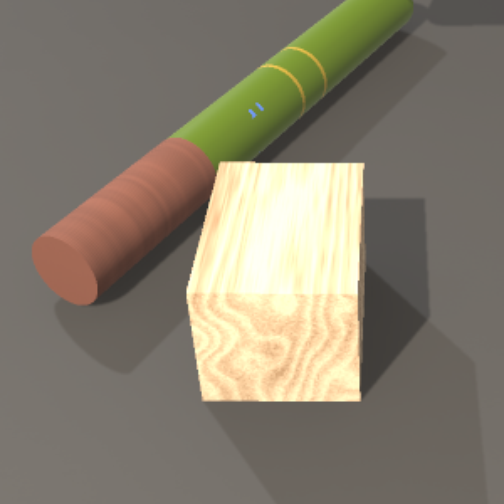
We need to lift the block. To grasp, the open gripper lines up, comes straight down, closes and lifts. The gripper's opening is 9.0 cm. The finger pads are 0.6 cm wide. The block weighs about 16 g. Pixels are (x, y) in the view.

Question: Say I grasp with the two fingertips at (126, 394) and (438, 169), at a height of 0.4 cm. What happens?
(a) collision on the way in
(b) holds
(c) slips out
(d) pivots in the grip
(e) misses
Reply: c
